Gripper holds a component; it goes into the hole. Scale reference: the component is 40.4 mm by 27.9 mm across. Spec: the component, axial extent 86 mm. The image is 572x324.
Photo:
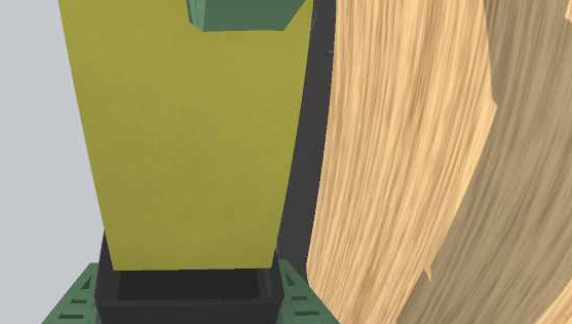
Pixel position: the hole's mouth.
[188, 248]

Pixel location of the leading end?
[191, 231]

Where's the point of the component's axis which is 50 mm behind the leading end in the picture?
[187, 60]

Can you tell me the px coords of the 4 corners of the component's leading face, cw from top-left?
[125, 200], [255, 197], [268, 267], [116, 270]

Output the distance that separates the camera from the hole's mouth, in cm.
11.8 cm

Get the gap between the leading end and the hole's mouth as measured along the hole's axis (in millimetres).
4 mm

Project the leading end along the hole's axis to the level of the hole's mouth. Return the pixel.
[191, 240]

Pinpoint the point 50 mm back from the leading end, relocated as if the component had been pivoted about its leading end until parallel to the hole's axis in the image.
[187, 60]

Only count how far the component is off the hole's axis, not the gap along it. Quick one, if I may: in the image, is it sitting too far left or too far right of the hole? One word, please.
right

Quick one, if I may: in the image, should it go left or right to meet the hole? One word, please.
left

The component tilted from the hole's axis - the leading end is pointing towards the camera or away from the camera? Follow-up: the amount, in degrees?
0°

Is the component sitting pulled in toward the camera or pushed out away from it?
Pushed out away from the camera, 3 mm.
